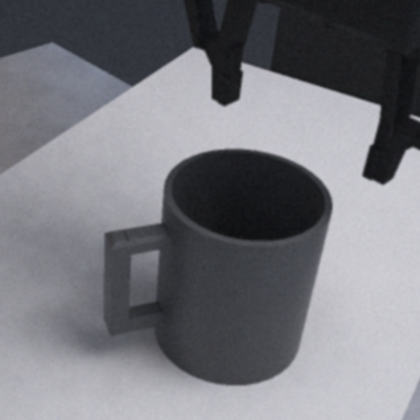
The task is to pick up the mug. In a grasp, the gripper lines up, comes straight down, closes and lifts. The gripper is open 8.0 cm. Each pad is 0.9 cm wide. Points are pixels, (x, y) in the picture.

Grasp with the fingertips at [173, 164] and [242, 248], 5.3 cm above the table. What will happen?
It's held firmly, and lifts cleanly.
